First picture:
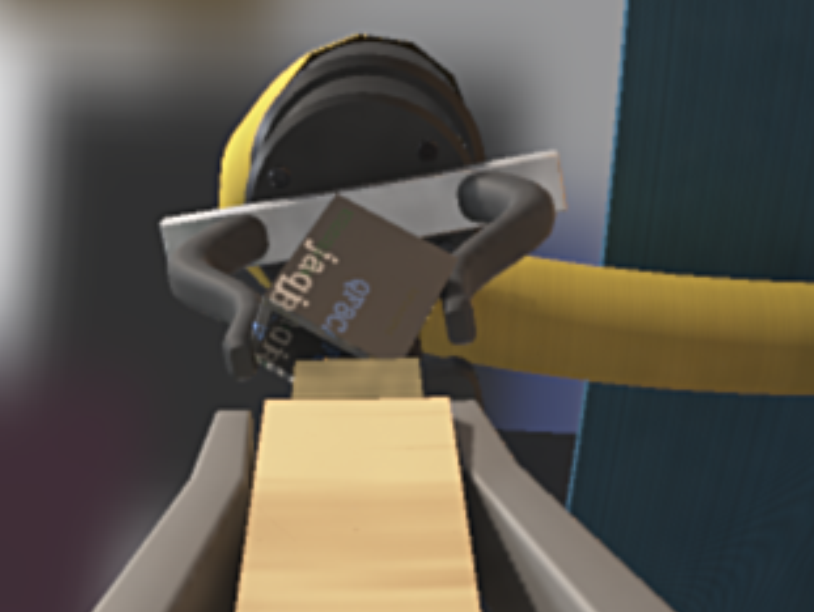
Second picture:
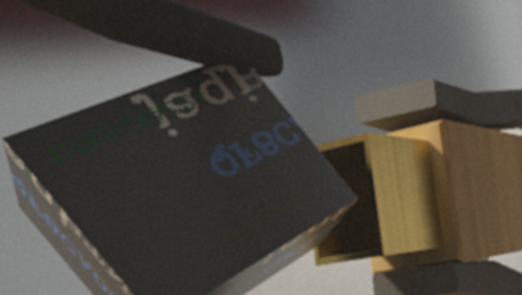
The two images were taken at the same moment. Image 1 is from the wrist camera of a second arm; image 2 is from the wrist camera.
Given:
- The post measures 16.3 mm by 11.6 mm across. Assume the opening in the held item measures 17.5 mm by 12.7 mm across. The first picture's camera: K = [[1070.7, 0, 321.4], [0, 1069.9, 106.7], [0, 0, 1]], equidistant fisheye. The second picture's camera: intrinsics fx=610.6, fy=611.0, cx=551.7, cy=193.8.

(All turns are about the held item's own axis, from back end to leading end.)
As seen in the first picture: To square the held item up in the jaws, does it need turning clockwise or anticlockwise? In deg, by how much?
Anticlockwise, 26.4 degrees

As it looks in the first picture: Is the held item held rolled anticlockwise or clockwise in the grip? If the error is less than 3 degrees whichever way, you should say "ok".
Clockwise
